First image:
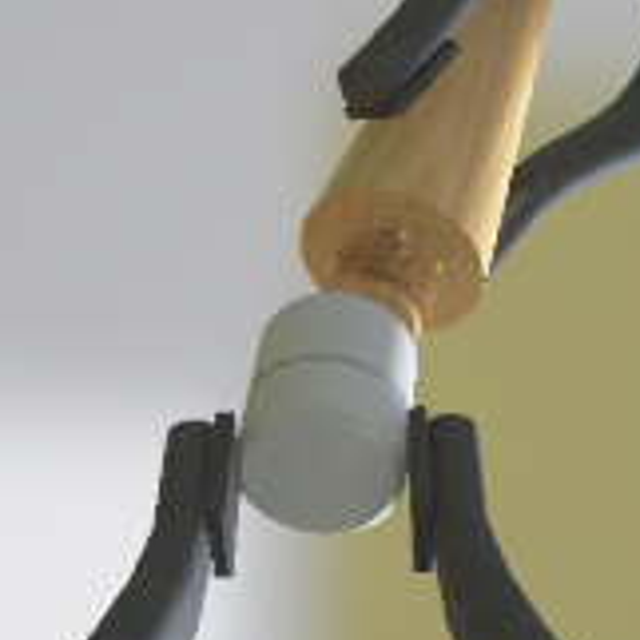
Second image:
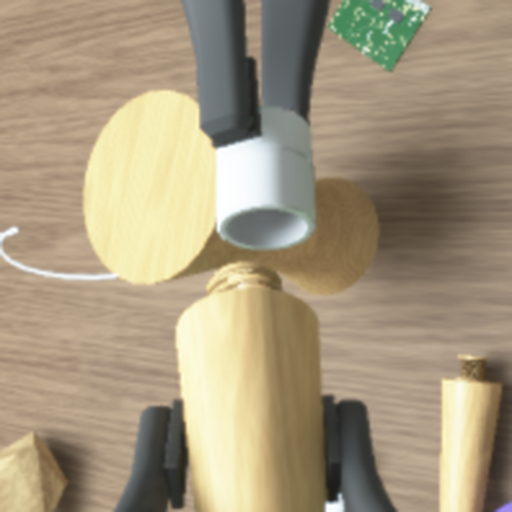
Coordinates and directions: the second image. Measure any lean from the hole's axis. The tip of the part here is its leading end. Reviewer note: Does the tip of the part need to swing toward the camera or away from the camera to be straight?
The tip needs to swing 15.4° toward the camera.
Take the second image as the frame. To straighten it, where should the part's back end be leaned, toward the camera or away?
It should be leaned away from the camera.
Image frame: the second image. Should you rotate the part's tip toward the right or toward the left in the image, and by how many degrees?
Toward the right, 2.7°
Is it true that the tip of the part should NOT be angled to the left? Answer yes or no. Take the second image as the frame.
yes
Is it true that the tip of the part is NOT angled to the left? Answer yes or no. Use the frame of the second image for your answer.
no
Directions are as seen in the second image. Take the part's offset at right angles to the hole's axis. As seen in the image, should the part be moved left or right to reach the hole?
Right
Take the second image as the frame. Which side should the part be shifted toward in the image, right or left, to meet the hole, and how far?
Right, 4.8 mm
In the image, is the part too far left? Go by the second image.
Yes
